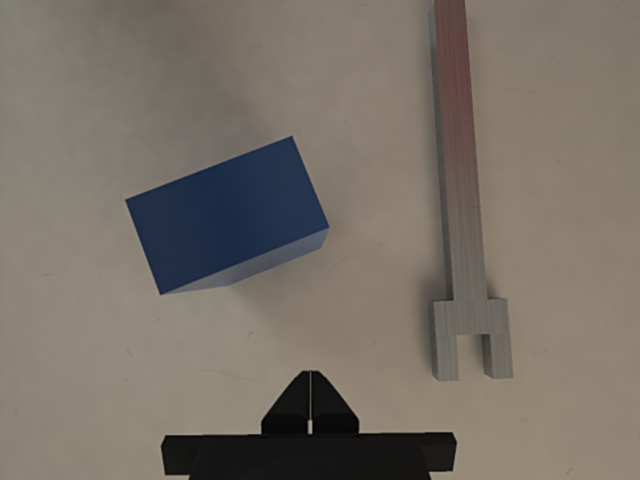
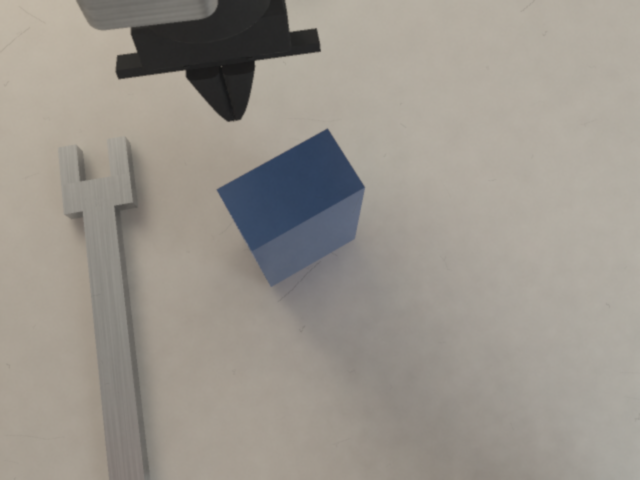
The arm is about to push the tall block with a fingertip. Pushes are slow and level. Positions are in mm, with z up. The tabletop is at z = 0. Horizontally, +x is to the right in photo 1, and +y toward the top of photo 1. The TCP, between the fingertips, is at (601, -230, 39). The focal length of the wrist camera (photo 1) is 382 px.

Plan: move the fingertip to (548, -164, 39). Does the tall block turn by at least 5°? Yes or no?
Yes
